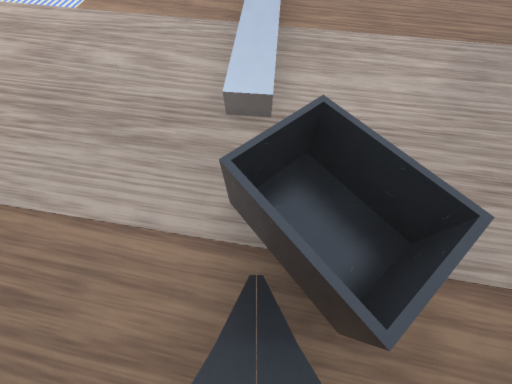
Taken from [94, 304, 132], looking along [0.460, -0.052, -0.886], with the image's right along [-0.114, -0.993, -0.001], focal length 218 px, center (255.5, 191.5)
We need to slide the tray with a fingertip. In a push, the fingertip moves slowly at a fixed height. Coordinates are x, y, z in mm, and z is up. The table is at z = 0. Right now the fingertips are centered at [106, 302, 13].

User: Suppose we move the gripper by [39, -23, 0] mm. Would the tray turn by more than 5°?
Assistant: Yes

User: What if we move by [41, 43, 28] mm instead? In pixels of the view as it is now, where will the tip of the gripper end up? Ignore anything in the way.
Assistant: [155, 189]
